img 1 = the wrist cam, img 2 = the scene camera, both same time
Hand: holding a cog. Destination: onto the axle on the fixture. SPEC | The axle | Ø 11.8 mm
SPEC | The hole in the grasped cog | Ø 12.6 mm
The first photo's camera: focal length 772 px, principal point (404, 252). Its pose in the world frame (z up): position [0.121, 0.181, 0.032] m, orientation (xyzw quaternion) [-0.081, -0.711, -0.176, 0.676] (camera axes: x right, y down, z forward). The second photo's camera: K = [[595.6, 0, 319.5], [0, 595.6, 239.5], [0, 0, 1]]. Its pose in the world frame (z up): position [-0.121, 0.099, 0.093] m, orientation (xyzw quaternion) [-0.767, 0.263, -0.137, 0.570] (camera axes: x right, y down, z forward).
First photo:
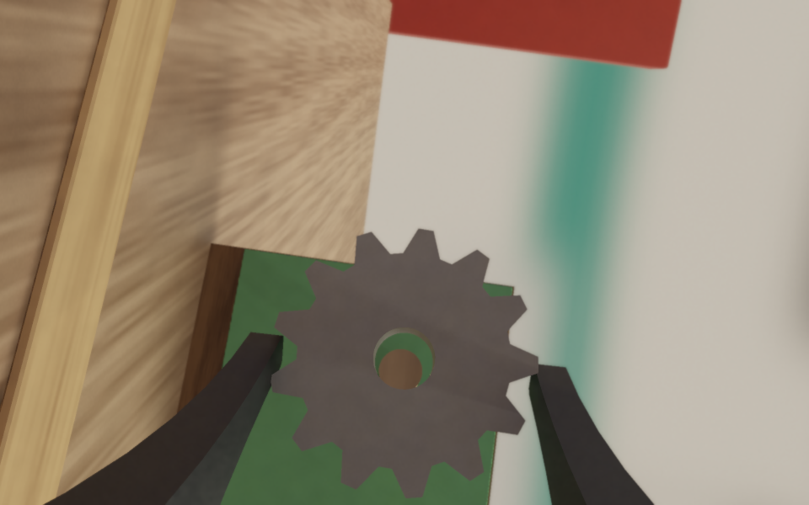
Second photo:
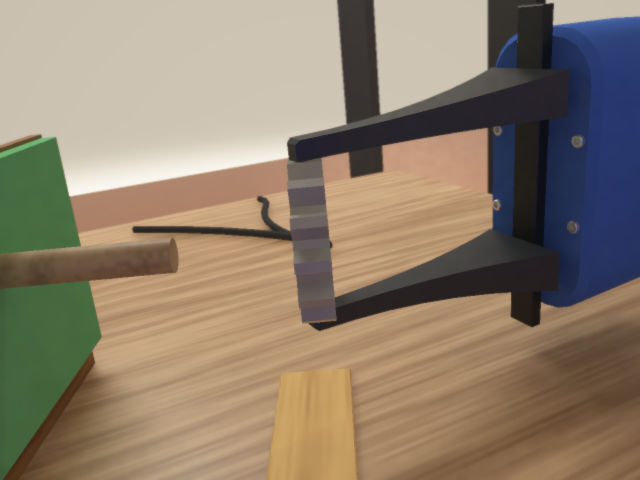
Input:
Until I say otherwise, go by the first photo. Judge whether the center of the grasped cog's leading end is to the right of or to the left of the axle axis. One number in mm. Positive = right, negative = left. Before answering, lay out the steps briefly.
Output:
Leading end at (403, 361), axle at (400, 370)
Gap along the axis ≈ 41.0 mm
Pushed straight on, it lands at (403, 371)
Its miss has a component of 2.7 px right
Scale that way ≈ 3.71 px/mm
Offset = 2.7 / 3.71 = 0.7 mm
Final answer: 0.7

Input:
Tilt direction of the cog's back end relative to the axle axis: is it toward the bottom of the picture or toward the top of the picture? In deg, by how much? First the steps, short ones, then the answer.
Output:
Leading end at (403, 361)
10 mm back along its center line: (404, 358)
If it were straight, that would be at (404, 358)
The difference has a component of 0.0 px toward the bottom of the picture
At about 4.91 px/mm, that's 0.0 / 4.91 = 0.0 mm
Its back end leans asin(0.0 / 10) = 0° that way
Final answer: 0°
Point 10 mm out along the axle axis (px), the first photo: (400, 368)
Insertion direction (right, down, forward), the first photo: [0.00, 0.20, 0.98]
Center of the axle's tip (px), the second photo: (173, 255)
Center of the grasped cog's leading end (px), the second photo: (295, 241)
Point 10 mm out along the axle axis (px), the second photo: (203, 252)
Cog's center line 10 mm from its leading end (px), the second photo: (325, 239)
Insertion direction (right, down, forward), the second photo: [-1.00, 0.09, 0.01]
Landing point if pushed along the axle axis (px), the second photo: (173, 253)
